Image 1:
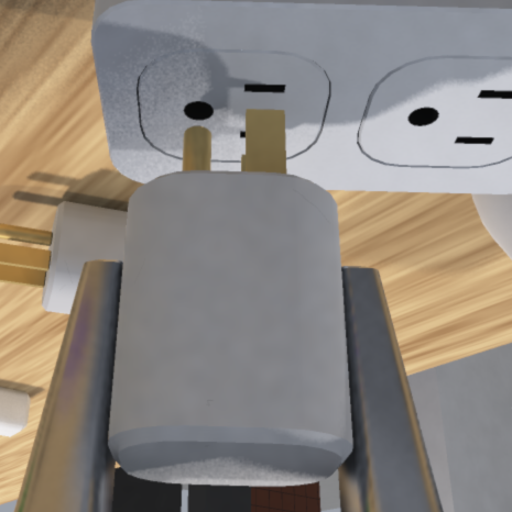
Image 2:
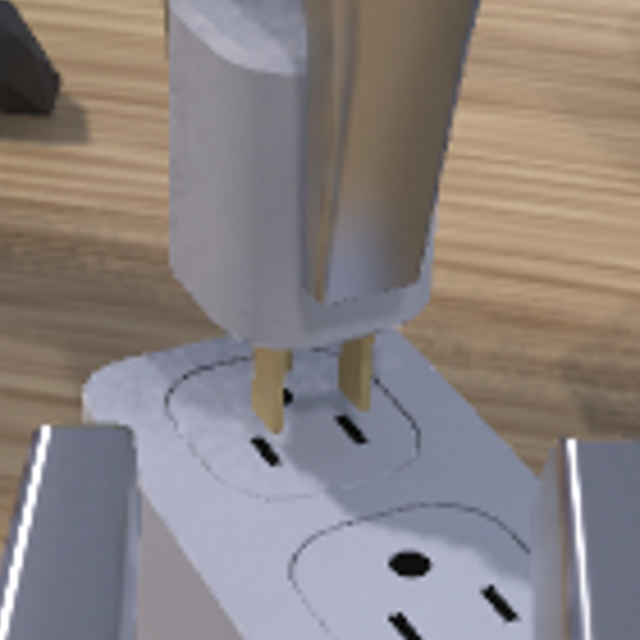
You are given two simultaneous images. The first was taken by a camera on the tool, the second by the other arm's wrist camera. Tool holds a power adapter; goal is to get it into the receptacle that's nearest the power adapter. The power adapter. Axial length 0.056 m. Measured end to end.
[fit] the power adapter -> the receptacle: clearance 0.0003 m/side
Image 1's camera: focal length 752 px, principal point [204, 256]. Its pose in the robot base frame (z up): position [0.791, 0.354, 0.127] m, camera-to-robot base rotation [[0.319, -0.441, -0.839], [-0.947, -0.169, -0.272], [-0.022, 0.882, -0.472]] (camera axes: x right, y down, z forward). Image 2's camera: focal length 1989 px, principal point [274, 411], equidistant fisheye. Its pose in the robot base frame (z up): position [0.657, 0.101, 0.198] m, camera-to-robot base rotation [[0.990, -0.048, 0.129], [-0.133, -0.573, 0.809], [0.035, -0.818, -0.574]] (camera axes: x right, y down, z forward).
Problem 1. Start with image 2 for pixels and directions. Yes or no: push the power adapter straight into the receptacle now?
Yes. It's lined up and straight, so push it straight in.
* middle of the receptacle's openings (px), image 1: [232, 111]
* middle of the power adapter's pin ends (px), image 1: [232, 133]
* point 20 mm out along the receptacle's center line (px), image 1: [231, 209]
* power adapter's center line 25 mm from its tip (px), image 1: [230, 262]
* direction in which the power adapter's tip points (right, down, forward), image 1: [0.03, -0.88, 0.47]
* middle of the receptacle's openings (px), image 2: [292, 419]
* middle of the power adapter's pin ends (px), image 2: [293, 391]
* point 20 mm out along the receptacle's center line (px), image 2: [298, 293]
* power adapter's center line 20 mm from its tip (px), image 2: [298, 262]
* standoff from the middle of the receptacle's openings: 4.7 mm
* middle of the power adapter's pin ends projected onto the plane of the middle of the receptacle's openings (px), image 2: [292, 419]
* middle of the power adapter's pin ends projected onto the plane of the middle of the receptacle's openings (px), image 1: [232, 111]
